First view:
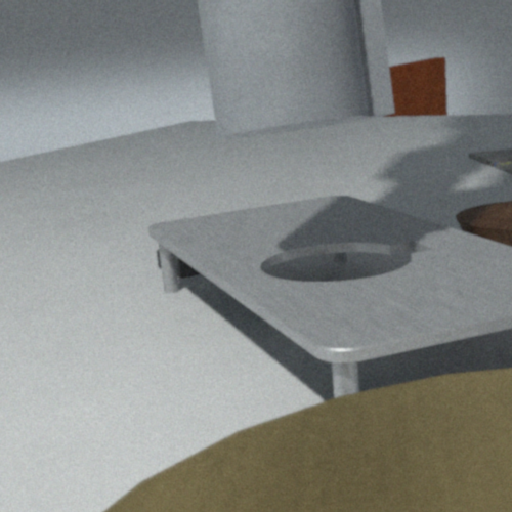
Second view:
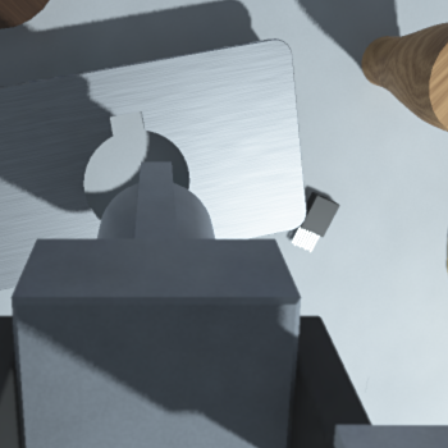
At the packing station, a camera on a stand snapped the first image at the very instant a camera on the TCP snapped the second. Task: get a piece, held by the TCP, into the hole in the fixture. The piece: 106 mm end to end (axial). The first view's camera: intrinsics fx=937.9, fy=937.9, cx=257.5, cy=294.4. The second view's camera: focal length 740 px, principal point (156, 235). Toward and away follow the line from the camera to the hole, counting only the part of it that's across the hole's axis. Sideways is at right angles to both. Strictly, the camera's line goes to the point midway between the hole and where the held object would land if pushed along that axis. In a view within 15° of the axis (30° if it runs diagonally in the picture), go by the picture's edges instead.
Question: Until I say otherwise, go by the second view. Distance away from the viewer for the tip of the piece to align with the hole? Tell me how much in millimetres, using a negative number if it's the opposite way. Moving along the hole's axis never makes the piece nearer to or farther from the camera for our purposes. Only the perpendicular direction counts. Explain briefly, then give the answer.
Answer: The second view: leading end at (156, 235), hole at (137, 183)
The first view: leading end at (293, 127), hole at (335, 260)
Let g be the gap along the axis, d the offset away from the second view's camera, and s the offset to the right in the second view
s ≈ -3.3 mm
In the second view it looks 17.8 mm out along the axis: 0.28 g + 0.96 d + 0.02 s = 17.8
In the first view it looks 33.2 mm out along the axis: 0.97 g - 0.17 d - 0.18 s = 33.2
Solving: g = 35.1 mm, d = 8.4 mm
Final answer: -8.4
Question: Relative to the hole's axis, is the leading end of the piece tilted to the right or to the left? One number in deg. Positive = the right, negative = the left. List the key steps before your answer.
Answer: Leading end at (156, 235)
50 mm back along its center line: (156, 300)
If it were straight, that would be at (187, 295)
The difference has a component of 30.3 px to the left
At about 3.82 px/mm, that's 30.3 / 3.82 = 7.9 mm
Its rear end leans asin(7.9 / 50) = 9° that way, so its leading end points to the right
Final answer: 9
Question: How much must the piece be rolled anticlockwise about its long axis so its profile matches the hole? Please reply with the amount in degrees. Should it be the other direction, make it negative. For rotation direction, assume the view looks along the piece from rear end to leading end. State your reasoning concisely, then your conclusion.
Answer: Across its leading end, its midline runs from (99, 235) to (212, 235)
Matched to the hole, that would run from (100, 243) to (212, 227)
So it's rolled about 9° clockwise
Final answer: 9
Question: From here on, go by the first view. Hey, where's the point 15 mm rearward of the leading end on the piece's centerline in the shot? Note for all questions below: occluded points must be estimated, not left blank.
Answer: (284, 65)
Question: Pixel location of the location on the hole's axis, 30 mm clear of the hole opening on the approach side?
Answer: (328, 144)
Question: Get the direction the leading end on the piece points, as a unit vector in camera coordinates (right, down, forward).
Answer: [0.14, 0.98, 0.12]
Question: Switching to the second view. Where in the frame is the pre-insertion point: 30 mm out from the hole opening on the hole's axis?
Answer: (150, 205)
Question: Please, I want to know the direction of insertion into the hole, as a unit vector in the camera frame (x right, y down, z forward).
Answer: [-0.17, -0.31, 0.94]
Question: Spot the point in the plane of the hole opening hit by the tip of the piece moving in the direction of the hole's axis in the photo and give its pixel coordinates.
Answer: (140, 206)
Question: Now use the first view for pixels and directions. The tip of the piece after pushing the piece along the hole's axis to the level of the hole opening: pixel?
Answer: (303, 266)
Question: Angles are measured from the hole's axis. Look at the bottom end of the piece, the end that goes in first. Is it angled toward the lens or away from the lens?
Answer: toward
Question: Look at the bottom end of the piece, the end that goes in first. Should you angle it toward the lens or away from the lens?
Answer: away
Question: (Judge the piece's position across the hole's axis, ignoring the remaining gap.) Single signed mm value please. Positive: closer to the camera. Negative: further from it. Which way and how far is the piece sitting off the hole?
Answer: 3.1
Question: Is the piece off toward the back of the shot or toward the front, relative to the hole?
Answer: Toward the front
